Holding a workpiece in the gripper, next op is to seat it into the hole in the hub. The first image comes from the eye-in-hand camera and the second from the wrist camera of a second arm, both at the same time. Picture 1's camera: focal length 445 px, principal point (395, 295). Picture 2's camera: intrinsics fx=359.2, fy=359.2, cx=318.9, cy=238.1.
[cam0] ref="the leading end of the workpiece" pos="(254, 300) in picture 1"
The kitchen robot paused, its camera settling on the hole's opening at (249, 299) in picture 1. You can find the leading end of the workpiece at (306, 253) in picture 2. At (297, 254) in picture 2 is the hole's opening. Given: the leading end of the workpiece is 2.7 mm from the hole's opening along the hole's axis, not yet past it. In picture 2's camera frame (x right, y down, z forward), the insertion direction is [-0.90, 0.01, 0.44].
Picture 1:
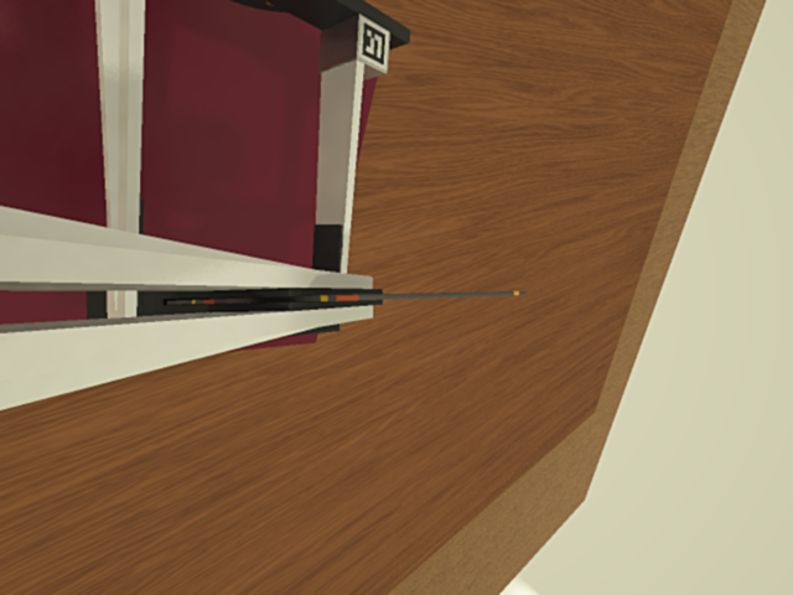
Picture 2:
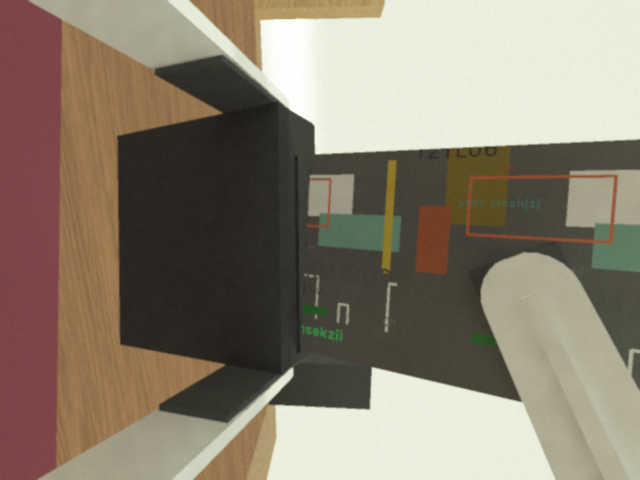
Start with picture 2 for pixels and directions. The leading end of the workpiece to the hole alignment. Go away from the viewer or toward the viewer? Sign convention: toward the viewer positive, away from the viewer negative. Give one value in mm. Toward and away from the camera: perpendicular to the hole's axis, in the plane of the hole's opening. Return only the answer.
+0.2
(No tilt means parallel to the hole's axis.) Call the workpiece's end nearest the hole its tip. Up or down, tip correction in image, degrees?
Down 4°
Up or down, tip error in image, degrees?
Up 4°
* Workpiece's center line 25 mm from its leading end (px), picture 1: (292, 299)
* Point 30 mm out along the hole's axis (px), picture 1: (301, 298)
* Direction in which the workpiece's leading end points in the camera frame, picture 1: [-0.68, 0.02, 0.73]
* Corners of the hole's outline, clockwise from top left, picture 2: (294, 156), (297, 157), (300, 350), (296, 352)
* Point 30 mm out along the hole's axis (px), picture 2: (405, 255)
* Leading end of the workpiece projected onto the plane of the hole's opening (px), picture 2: (297, 253)
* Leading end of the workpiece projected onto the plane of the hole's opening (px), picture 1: (250, 300)
